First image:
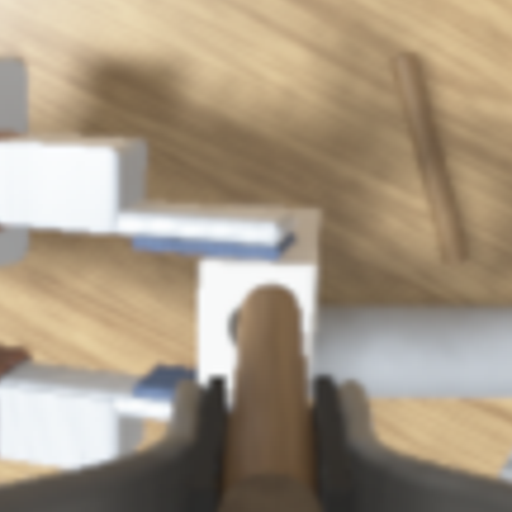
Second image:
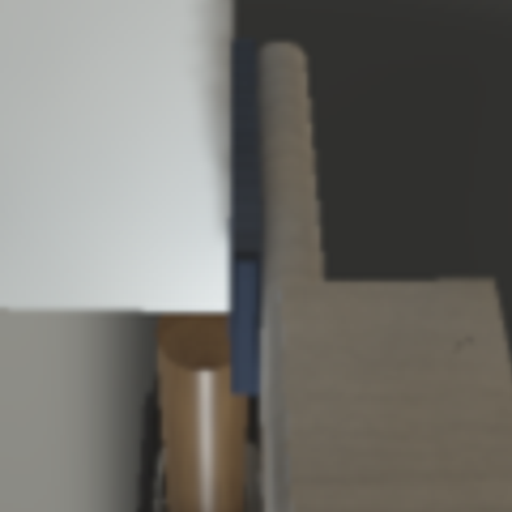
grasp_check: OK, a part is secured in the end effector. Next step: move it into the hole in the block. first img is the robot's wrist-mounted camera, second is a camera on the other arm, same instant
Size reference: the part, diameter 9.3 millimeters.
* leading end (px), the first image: [271, 312]
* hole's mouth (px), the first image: [256, 328]
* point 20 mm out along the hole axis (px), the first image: [247, 364]
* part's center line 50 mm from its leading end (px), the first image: [270, 435]
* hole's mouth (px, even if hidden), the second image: [100, 224]
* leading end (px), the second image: [203, 331]
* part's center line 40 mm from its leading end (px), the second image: [205, 499]
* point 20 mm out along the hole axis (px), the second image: [112, 349]
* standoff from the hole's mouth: 22 mm
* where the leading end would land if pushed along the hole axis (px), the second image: [201, 194]
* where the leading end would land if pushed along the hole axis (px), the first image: [278, 278]

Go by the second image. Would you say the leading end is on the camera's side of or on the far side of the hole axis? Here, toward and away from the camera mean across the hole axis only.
far side

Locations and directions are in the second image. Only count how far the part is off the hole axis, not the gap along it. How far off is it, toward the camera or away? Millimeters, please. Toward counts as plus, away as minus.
-3 mm

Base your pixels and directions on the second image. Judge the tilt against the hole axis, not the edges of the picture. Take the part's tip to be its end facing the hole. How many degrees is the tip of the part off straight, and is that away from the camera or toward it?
3°, toward the camera

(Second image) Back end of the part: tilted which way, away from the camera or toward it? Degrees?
Away from the camera, 3°

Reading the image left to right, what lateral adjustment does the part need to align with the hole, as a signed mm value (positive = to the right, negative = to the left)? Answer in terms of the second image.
-9 mm

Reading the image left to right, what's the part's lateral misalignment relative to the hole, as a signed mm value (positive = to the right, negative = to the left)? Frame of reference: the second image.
+9 mm
